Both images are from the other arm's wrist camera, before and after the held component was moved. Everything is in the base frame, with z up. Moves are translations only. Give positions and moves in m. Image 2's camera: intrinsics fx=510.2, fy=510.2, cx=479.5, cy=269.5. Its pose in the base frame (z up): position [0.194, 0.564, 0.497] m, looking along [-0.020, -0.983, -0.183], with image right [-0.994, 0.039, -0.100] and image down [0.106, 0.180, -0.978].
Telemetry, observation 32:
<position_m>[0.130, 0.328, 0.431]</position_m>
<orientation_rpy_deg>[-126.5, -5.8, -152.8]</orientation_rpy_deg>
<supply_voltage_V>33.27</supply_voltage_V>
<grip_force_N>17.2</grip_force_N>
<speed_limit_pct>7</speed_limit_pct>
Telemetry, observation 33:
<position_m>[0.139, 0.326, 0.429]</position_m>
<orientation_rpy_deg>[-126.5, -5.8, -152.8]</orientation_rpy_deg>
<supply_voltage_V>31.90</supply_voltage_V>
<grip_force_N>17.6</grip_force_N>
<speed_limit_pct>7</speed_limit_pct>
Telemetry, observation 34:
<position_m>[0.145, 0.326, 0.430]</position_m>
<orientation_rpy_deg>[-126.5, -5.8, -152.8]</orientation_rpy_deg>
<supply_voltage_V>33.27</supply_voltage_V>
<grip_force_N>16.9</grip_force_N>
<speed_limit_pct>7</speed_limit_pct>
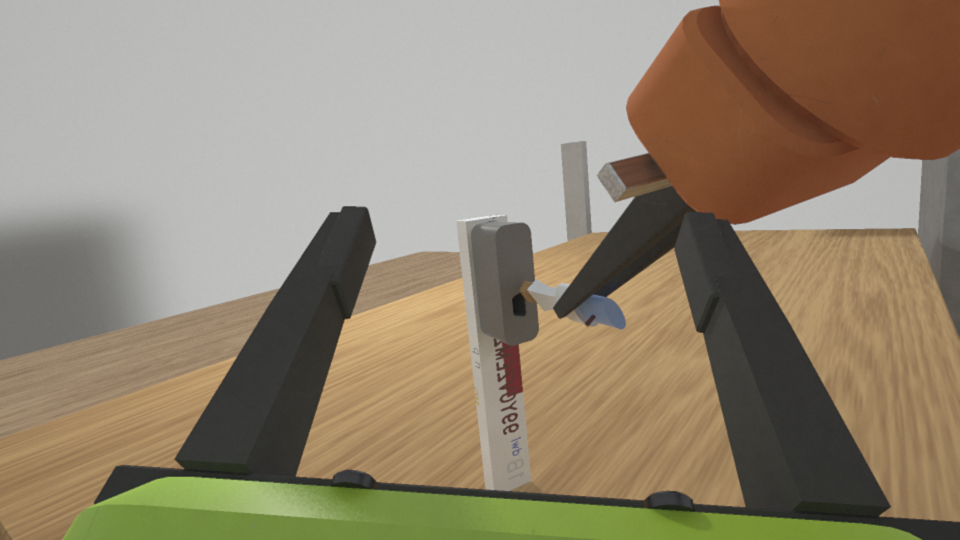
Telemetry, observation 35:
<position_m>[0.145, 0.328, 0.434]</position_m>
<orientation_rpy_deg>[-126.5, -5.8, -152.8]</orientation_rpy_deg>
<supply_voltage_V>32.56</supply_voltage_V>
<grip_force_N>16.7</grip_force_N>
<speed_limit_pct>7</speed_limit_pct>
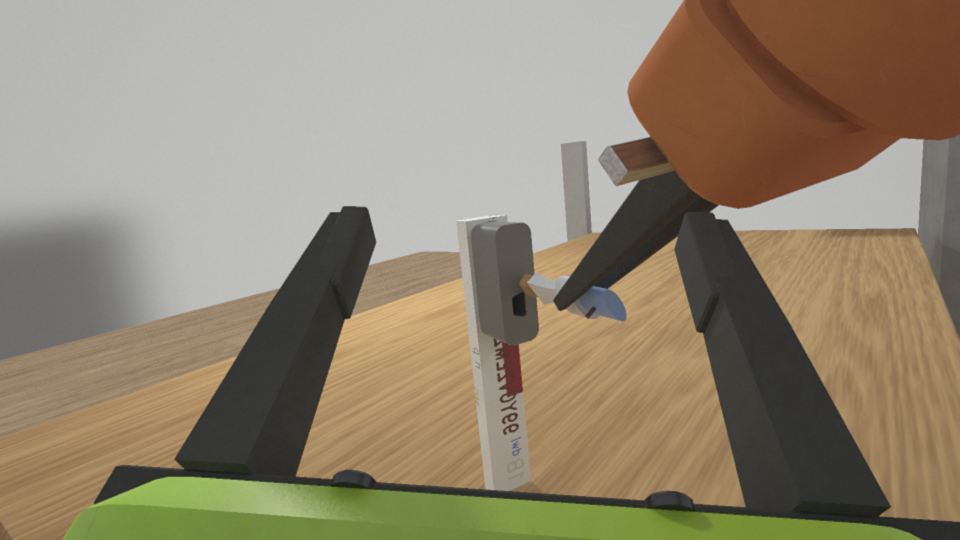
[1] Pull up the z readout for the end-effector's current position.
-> 0.434 m

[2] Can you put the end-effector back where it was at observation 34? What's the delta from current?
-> [0.000, -0.002, -0.004]
